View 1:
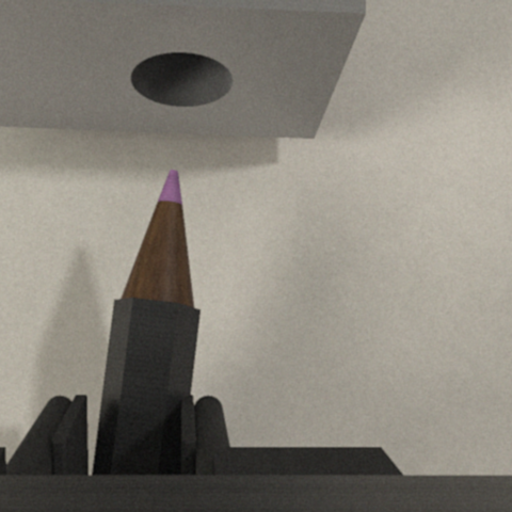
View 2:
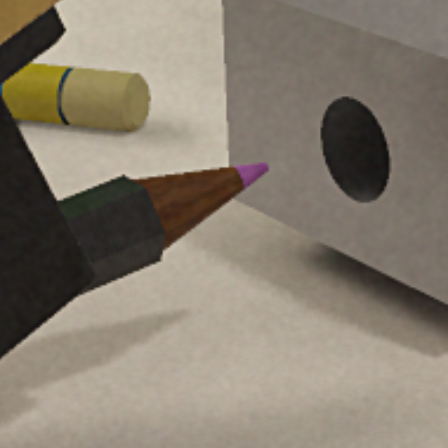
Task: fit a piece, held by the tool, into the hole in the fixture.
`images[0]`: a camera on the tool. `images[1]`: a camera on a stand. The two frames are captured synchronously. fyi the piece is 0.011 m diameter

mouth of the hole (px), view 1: x=181, y=81
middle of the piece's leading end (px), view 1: x=173, y=171
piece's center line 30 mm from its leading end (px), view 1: x=144, y=406
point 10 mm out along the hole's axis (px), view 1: x=179, y=150
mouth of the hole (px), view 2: x=354, y=150
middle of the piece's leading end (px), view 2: x=266, y=166
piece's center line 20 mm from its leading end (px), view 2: x=122, y=226
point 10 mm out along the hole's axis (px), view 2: x=291, y=169
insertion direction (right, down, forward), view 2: [0.80, -0.27, 0.54]
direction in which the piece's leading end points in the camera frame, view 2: [0.83, -0.37, 0.42]
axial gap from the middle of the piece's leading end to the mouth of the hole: 13 mm
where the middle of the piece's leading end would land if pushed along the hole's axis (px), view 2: x=351, y=141
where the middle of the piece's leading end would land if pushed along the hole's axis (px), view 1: x=177, y=77
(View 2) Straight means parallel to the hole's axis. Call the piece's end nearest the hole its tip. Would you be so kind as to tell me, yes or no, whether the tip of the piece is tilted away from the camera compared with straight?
No
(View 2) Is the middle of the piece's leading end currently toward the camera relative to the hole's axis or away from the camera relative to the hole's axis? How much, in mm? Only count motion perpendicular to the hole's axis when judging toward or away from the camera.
0 mm
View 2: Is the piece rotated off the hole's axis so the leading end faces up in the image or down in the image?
up
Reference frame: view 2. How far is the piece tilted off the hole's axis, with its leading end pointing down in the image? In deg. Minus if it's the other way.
-5
